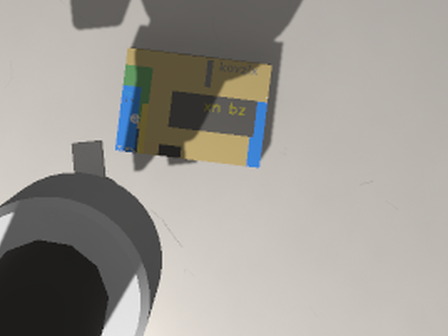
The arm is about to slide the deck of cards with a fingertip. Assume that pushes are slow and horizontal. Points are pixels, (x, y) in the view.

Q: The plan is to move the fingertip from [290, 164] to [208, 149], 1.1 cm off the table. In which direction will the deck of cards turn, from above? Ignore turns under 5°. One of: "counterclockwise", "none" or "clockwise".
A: clockwise
